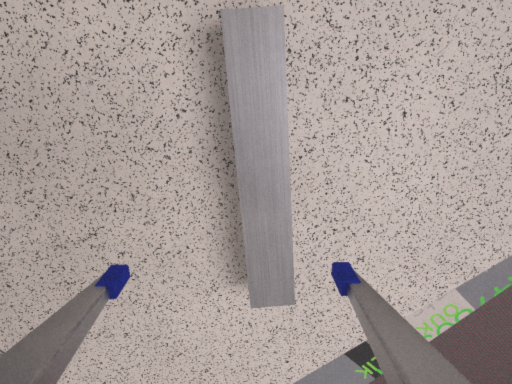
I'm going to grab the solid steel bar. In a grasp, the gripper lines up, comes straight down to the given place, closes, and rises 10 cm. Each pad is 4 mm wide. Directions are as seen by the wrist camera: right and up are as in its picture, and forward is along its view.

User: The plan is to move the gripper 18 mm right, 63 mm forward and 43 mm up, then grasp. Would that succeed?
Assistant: Yes.

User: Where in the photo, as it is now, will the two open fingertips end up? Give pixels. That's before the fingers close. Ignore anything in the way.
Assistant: (199, 178) and (333, 177)

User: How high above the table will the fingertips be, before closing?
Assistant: 19 mm

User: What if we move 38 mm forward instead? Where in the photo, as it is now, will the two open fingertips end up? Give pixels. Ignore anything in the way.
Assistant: (159, 252) and (313, 250)

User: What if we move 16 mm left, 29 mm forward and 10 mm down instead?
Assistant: (123, 275) and (287, 273)

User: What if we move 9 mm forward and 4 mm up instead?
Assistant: (138, 256) and (326, 254)

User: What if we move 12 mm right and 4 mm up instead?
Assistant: (157, 261) and (358, 259)
